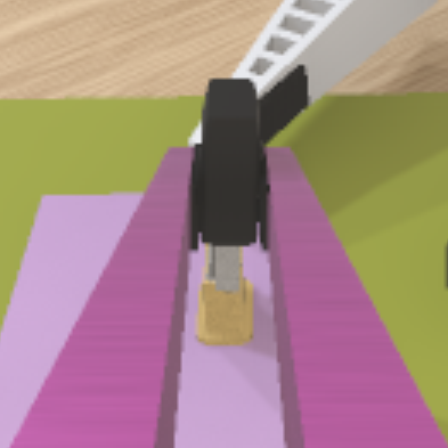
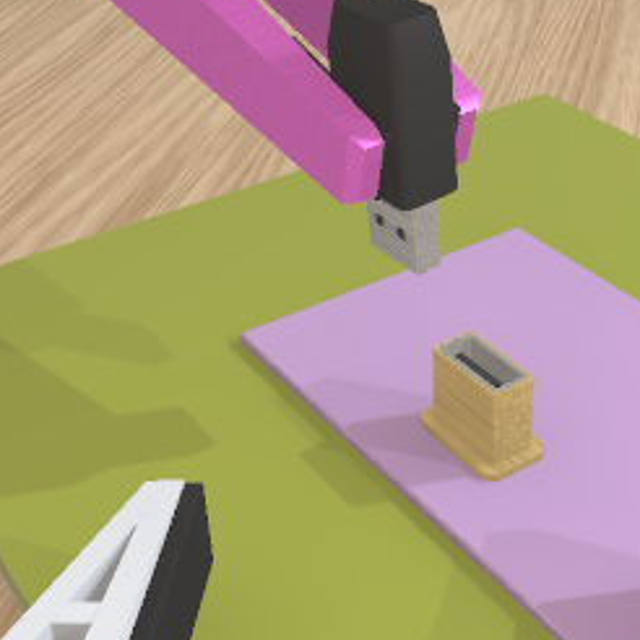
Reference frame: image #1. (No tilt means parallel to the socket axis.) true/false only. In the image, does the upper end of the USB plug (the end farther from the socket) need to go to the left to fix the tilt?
true
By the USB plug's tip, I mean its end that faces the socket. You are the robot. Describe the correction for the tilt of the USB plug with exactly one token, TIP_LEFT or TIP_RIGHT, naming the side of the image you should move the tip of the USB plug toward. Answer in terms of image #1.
TIP_RIGHT
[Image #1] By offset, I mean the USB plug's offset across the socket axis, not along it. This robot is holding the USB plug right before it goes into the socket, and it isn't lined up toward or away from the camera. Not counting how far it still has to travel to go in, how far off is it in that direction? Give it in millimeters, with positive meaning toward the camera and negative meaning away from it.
+17 mm
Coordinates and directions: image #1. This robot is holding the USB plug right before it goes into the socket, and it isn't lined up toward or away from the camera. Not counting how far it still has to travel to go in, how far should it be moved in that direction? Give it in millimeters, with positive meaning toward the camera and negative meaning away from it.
-17 mm
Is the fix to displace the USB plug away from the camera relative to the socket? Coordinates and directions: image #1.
Yes
